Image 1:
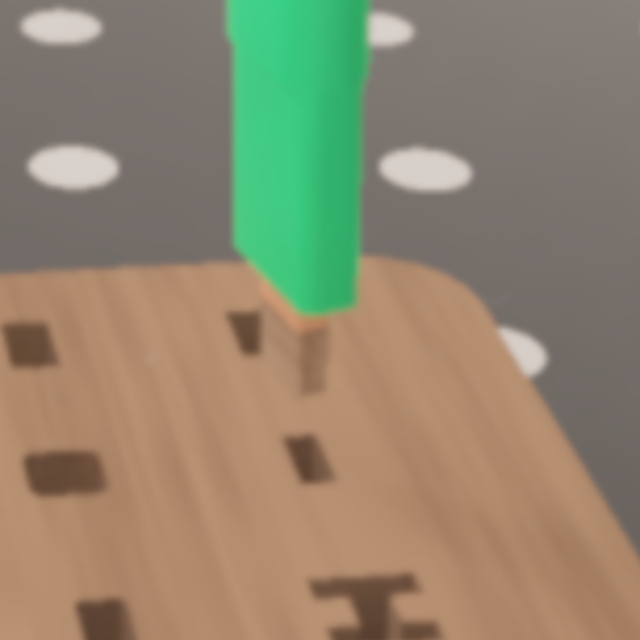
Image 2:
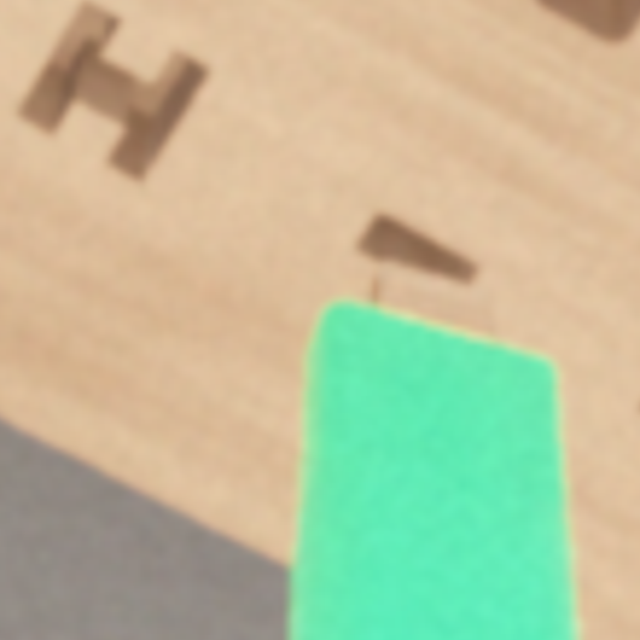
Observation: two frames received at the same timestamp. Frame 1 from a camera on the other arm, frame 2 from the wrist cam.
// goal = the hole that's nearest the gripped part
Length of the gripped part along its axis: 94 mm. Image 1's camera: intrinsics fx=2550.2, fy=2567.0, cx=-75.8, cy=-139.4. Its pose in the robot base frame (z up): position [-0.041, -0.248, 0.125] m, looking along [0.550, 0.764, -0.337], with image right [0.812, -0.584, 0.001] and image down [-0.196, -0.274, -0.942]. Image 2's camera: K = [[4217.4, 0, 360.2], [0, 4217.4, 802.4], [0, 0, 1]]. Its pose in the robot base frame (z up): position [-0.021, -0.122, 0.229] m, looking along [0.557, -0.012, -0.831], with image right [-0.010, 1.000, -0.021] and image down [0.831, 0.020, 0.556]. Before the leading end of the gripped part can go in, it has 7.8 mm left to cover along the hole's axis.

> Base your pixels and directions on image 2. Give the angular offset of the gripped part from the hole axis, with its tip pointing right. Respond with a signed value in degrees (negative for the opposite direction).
-0.7
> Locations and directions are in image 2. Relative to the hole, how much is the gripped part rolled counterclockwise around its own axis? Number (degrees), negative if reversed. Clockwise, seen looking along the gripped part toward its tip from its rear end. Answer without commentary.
13.0
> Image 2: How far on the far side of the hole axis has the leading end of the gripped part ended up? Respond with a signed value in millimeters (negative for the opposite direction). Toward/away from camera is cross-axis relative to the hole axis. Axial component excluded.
-1.5
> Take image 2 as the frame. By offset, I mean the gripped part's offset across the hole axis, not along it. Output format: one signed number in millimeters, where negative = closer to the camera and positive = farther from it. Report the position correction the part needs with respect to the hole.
1.5
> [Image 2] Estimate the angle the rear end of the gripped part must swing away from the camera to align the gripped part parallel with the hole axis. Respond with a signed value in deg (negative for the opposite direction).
2.3
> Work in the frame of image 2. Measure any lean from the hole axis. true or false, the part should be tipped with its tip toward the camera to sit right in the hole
true
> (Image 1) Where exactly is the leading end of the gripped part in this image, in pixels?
(293, 374)
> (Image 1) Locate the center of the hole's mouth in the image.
(309, 458)
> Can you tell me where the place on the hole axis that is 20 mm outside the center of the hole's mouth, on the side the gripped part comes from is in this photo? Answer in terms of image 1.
(322, 235)
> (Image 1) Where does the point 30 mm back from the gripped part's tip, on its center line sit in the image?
(297, 26)
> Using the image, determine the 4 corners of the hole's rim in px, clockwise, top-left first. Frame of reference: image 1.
(280, 436), (316, 434), (338, 482), (301, 484)
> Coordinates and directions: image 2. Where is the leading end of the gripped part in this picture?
(430, 296)
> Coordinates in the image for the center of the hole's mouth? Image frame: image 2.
(417, 257)
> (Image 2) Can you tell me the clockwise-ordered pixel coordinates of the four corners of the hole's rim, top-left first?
(378, 208), (483, 266), (456, 305), (351, 249)
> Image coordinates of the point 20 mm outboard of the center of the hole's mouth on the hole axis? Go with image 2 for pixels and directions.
(414, 426)
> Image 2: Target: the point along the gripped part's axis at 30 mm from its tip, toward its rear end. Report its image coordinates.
(434, 552)
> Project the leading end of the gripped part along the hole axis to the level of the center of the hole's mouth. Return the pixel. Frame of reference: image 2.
(431, 233)
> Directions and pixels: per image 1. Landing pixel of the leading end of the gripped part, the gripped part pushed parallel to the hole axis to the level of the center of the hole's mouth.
(288, 460)
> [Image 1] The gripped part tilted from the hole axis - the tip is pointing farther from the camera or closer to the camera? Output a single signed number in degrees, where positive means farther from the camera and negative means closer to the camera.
1.1
